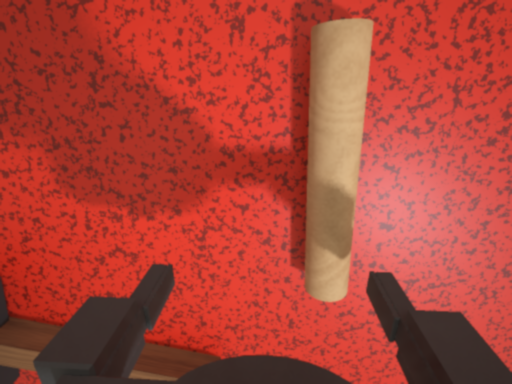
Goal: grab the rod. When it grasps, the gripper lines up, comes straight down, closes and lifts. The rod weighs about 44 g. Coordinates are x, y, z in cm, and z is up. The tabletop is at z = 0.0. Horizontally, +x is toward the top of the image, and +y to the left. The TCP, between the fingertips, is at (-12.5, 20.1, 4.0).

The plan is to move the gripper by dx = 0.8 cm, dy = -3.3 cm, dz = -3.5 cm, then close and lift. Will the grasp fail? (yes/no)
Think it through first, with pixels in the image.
Open fingertips: (244, 228) and (406, 233)
Their height above the table: 0.6 cm
Way in: clear.
The fingers overlap it by 2.0 cm from their tips.
Width at the pads: 2.5 cm
Once gripped, the pads press on it head-on.
Weight: about 44 g
Center of mass: (332, 179), 3.5 cm horizontally from the middle of where it's gripped
The pads can hold that.
Answer: no

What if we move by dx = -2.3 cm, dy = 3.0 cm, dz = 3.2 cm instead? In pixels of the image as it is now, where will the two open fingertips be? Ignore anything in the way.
(87, 363) and (311, 376)

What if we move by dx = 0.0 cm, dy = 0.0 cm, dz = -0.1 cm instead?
(174, 273) and (366, 280)

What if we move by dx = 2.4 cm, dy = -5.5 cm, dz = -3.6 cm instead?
(282, 204) and (451, 208)

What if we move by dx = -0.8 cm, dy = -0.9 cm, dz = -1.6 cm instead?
(200, 268) and (371, 274)

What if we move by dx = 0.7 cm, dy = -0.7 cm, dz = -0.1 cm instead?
(187, 262) and (383, 268)
